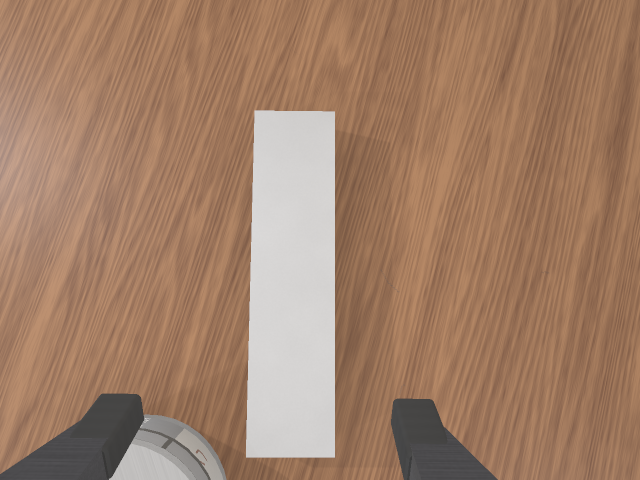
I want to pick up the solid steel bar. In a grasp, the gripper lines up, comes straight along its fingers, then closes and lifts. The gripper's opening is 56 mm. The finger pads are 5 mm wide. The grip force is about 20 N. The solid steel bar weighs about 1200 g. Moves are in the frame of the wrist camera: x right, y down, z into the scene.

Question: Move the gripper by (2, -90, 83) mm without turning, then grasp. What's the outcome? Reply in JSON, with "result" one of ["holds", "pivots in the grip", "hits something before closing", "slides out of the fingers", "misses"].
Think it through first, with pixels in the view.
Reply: Open fingertips: (233, 120) and (361, 124)
Their height above the table: 46 mm
Way in: clear.
Between the pads: nothing. They close 25 mm short of it.
Answer: {"result": "misses"}
